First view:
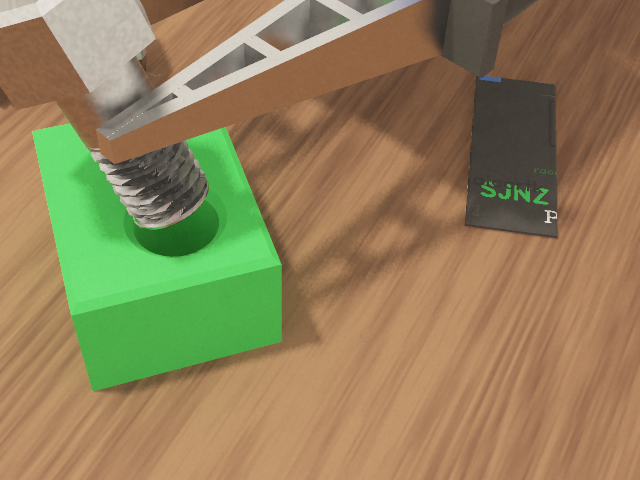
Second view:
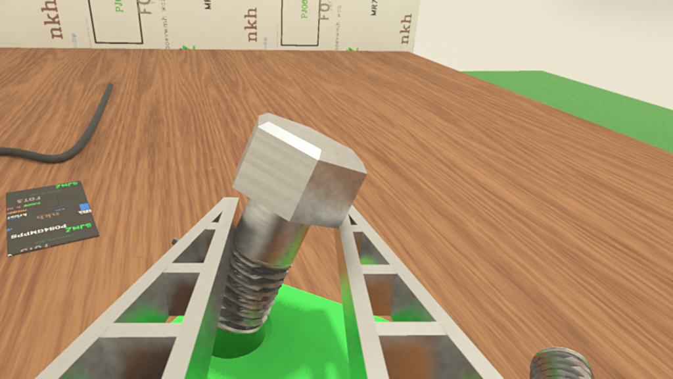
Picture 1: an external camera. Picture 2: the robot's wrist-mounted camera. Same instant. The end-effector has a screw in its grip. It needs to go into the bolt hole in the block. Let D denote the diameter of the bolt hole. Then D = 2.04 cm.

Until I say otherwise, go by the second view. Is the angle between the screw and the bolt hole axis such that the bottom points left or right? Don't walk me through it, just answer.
Left
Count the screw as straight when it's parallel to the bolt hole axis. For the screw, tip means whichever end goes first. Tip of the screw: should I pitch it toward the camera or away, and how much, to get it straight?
Away, 6°
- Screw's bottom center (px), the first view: (172, 202)
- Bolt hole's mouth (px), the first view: (175, 218)
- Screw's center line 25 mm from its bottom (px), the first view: (120, 117)
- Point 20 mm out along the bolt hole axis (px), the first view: (167, 157)
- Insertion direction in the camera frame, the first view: [-0.03, 0.66, 0.75]
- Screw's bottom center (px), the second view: (232, 314)
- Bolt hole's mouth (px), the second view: (232, 328)
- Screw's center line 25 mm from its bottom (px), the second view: (264, 245)
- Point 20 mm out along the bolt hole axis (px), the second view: (230, 276)
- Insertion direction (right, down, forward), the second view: [-0.07, 0.89, 0.44]
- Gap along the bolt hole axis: 5 mm
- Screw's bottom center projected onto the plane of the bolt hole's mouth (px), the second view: (233, 328)
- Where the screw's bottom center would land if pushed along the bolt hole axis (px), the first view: (174, 218)
